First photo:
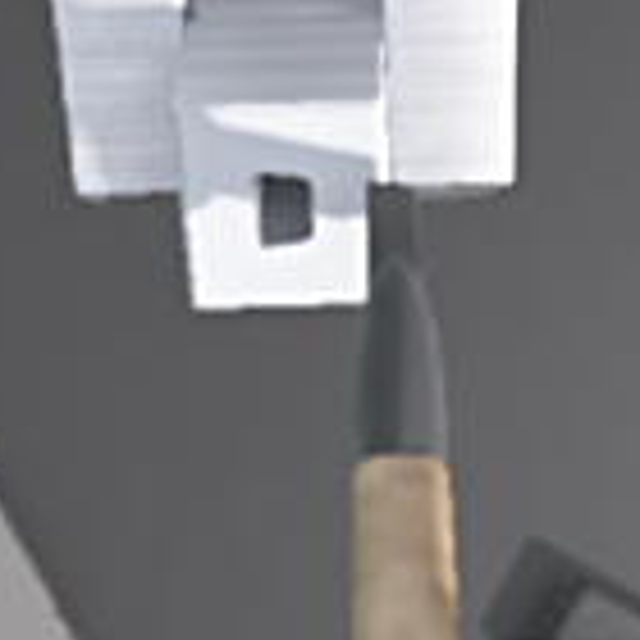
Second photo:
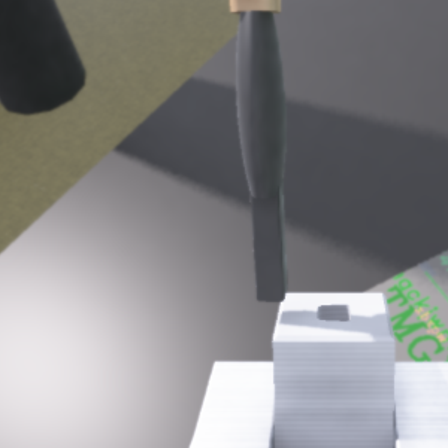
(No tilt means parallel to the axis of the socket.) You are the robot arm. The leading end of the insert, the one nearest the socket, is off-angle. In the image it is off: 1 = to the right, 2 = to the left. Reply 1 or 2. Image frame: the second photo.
1

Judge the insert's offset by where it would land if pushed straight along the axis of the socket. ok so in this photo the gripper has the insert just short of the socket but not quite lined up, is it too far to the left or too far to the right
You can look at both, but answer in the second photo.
too far to the left
